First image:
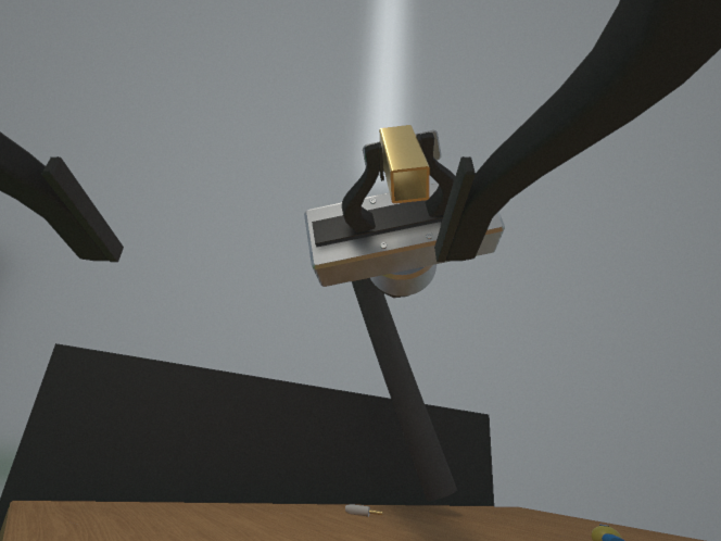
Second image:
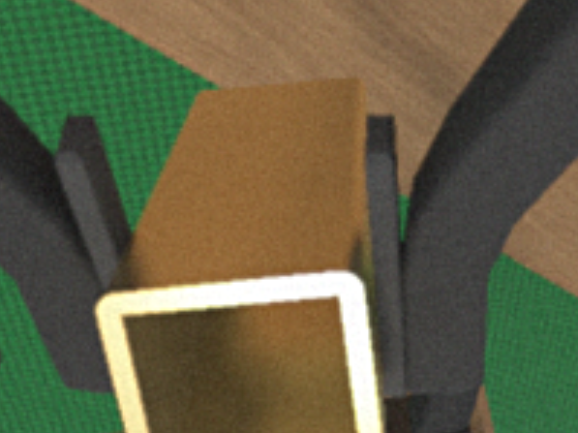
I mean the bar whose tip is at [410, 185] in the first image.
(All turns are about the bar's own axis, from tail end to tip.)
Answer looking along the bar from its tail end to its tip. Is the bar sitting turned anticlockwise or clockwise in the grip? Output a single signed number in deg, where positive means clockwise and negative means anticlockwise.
-4.4
